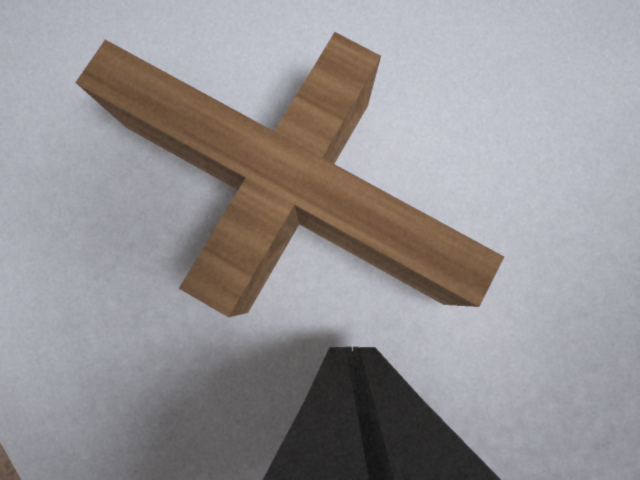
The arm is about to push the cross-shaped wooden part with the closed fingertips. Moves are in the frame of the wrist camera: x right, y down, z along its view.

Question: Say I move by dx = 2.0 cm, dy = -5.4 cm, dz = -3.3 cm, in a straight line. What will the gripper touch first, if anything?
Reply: Nothing

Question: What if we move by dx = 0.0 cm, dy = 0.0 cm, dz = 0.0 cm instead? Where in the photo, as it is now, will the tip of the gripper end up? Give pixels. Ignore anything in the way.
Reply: (351, 372)

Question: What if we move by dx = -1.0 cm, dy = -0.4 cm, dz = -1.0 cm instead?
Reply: (317, 367)
